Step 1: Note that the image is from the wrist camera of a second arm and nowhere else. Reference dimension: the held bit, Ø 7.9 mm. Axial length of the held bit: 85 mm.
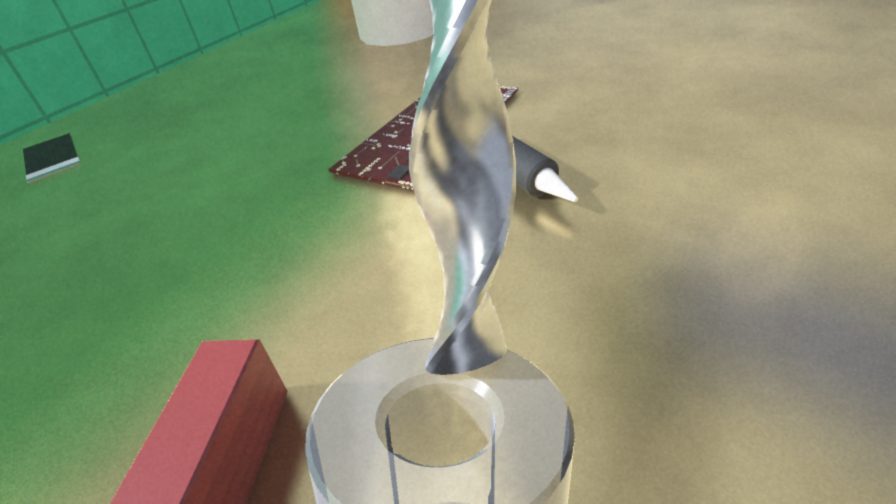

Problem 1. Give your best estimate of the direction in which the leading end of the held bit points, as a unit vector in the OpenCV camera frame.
[0.03, 0.89, 0.46]
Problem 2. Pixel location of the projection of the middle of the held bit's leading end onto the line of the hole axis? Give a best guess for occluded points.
[439, 410]
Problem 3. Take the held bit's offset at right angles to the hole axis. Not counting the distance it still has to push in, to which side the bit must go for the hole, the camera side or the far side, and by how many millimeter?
To the camera side, 6.4 mm.
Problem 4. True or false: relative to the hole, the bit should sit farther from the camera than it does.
False
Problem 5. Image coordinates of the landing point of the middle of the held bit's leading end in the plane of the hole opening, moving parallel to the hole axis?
[466, 361]
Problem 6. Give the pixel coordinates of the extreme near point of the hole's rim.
[439, 459]
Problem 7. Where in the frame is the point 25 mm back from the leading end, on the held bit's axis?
[460, 62]
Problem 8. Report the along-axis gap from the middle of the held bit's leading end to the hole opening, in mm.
0.4 mm
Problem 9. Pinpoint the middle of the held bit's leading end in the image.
[466, 357]
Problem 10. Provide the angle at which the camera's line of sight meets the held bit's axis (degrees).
51 degrees
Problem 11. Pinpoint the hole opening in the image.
[439, 414]
